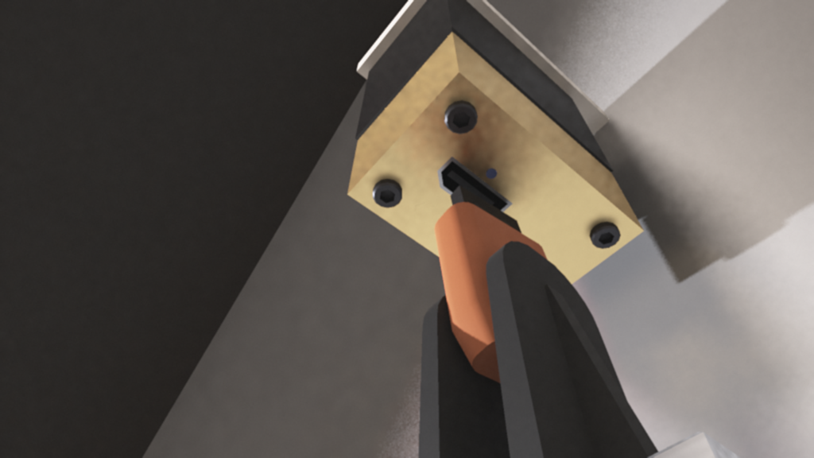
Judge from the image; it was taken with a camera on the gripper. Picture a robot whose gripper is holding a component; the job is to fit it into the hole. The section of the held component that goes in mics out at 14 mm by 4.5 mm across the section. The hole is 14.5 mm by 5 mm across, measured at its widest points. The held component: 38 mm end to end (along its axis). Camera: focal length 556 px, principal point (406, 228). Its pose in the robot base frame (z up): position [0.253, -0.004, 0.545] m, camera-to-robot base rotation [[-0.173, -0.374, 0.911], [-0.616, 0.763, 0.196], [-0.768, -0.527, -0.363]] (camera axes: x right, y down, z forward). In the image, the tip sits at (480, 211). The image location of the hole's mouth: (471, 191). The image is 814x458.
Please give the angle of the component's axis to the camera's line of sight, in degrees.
36

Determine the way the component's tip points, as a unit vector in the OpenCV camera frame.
[-0.06, -0.58, 0.81]

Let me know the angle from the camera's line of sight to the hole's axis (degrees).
32

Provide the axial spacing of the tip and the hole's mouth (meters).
0.004

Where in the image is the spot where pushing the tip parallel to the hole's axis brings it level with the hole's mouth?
(479, 200)

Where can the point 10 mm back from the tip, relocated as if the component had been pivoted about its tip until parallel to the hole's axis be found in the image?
(486, 243)

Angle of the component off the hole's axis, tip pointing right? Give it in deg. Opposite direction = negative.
-4

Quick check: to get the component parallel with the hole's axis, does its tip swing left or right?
Right

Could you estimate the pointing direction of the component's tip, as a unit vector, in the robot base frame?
[0.97, -0.25, 0.06]

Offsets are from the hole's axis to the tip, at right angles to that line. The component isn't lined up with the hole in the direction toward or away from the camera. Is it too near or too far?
Too far

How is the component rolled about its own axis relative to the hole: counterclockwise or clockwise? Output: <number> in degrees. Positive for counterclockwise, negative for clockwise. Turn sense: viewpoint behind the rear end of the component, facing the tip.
4

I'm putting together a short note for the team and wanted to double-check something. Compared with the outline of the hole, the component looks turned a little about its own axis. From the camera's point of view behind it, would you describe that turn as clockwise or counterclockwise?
Counterclockwise

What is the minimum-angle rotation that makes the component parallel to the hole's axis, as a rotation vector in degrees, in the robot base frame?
[1, 3, -3]

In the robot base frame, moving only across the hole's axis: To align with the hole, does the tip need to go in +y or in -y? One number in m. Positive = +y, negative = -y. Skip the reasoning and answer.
0.000
